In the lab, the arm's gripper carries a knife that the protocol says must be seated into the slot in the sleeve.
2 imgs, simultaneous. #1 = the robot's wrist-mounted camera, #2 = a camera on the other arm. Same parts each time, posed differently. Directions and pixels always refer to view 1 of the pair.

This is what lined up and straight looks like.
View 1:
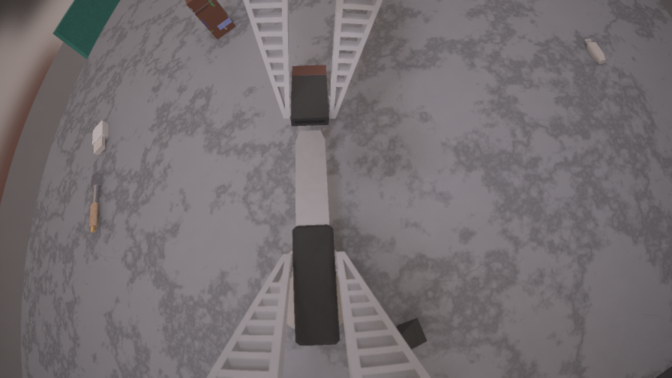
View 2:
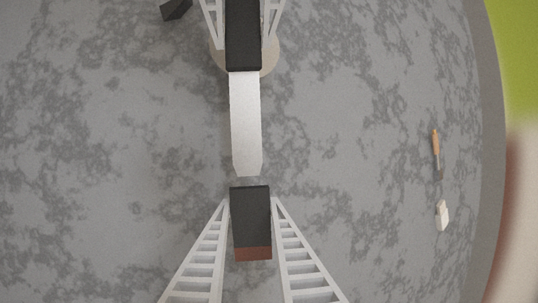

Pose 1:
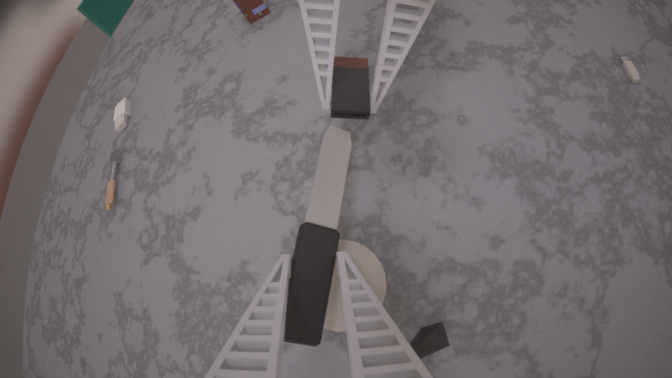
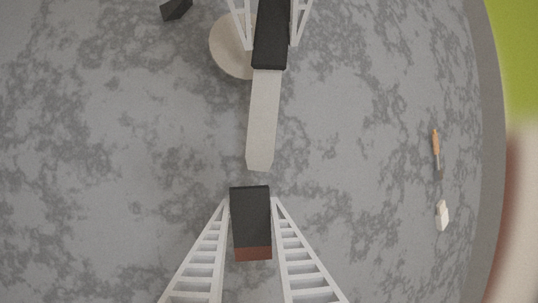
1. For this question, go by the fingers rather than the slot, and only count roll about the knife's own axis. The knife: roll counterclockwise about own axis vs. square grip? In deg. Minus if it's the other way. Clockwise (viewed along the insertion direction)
-18.7
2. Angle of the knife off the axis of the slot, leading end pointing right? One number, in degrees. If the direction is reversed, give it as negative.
8.2
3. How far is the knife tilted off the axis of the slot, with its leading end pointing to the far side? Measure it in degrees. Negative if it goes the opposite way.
-1.5
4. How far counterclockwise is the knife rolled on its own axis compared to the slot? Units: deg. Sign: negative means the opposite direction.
-19.1
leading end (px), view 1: (339, 129)

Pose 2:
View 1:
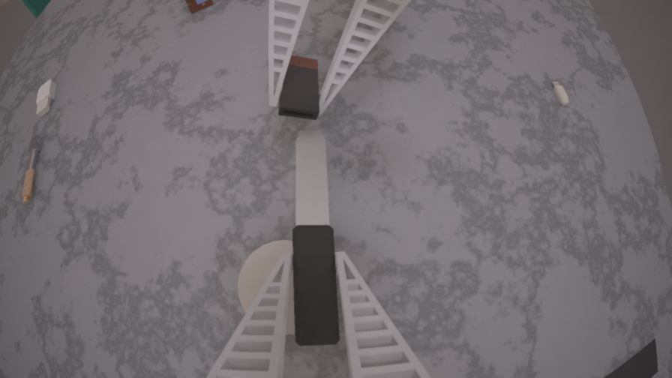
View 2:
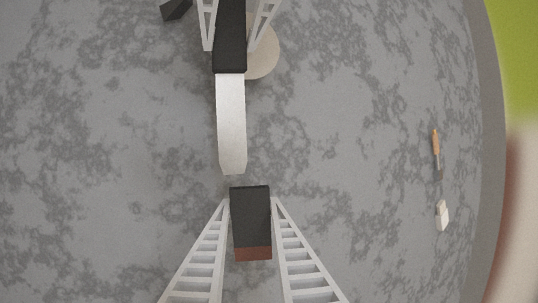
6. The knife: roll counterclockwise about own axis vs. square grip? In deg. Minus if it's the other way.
-5.2
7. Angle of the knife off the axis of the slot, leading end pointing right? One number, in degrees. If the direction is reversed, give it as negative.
0.1
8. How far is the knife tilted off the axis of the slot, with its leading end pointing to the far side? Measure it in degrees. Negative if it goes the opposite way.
-0.1
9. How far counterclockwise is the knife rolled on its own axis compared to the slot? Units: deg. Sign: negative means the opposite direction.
10.9
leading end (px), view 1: (310, 130)

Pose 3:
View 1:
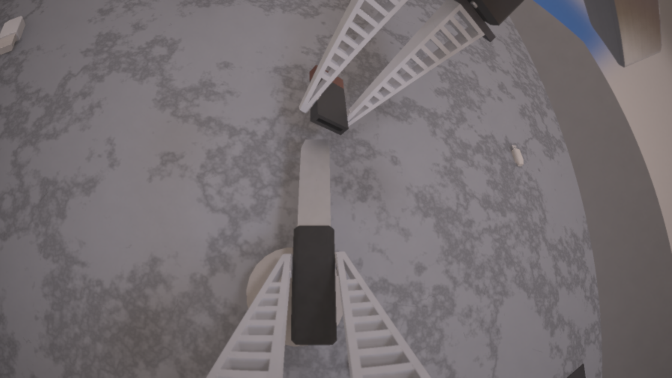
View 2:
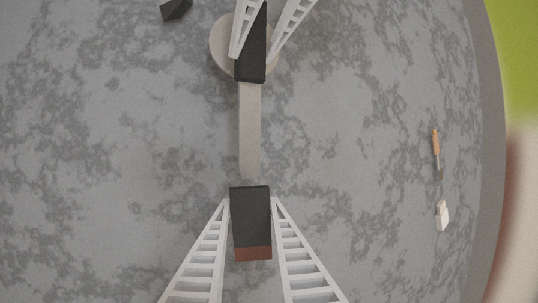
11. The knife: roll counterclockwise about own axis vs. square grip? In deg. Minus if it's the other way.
0.0
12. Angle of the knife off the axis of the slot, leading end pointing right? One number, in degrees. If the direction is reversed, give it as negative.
2.3
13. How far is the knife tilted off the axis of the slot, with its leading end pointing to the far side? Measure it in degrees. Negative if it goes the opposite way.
1.7
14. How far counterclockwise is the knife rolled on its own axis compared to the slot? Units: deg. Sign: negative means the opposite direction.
37.0
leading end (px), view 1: (315, 139)
